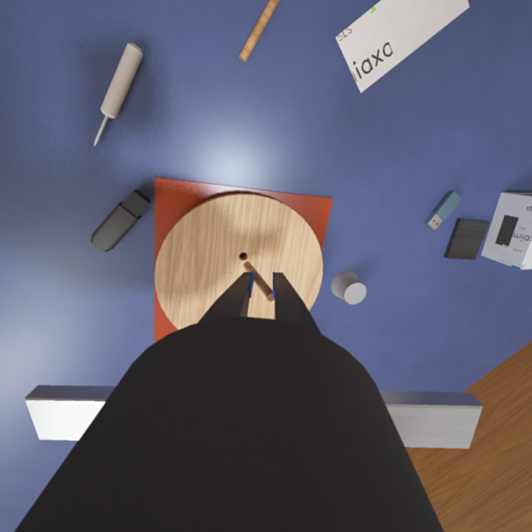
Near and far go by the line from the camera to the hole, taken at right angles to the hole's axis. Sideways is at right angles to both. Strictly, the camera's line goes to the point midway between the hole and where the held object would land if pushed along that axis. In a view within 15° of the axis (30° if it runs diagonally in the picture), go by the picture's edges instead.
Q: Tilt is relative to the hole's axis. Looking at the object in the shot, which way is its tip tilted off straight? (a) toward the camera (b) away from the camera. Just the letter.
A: a
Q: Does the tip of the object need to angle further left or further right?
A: Further right
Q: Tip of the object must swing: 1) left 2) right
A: 2
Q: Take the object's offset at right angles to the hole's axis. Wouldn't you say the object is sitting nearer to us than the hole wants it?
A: Yes
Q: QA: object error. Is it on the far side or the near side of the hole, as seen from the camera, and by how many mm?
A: Near side, 3 mm
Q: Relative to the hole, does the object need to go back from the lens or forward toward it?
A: Back from the lens, 3 mm.
